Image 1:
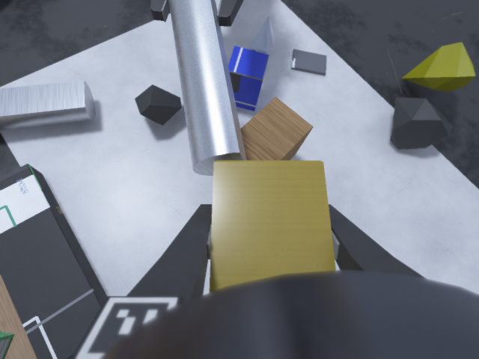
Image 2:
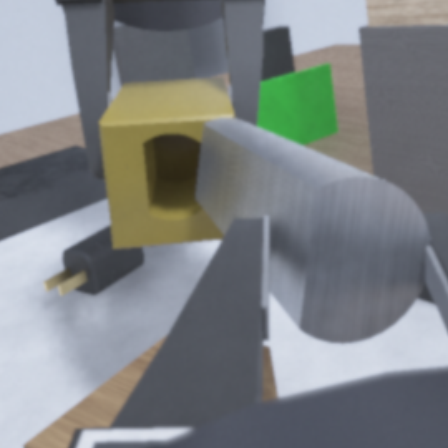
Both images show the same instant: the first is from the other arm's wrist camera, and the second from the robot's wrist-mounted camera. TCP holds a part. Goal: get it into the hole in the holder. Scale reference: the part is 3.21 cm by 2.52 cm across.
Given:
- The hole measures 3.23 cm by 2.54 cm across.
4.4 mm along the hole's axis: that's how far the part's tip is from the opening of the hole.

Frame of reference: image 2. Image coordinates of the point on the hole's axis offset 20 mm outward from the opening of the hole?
[170, 196]
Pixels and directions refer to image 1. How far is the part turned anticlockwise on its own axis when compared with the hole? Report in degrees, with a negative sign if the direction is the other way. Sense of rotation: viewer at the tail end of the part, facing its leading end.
-10.6
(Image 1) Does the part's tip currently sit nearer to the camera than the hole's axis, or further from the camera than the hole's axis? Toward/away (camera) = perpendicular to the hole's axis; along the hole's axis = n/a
nearer
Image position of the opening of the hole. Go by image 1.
[264, 177]
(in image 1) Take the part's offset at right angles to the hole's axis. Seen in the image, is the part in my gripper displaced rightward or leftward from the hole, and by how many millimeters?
Leftward, 18.6 mm
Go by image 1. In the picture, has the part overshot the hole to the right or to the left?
It has overshot to the left.
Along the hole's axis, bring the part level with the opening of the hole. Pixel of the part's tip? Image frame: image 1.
[225, 173]
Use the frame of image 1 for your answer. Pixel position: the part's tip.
[226, 165]
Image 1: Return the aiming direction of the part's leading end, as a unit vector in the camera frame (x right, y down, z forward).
[0.18, 0.95, -0.25]
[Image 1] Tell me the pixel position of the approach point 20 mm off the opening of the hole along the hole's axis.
[262, 141]
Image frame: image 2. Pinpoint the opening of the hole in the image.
[172, 177]
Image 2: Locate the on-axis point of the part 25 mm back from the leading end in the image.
[242, 176]
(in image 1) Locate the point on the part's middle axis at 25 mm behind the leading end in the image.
[217, 119]
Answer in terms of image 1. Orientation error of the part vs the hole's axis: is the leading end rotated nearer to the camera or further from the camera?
further
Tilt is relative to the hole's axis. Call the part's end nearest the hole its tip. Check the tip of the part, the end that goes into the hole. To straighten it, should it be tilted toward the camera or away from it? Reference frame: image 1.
Toward the camera
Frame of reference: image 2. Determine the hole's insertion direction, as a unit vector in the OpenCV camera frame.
[-0.11, -0.26, 0.96]
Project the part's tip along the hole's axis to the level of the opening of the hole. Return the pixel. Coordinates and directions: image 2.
[224, 159]
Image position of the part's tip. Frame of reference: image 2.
[225, 163]
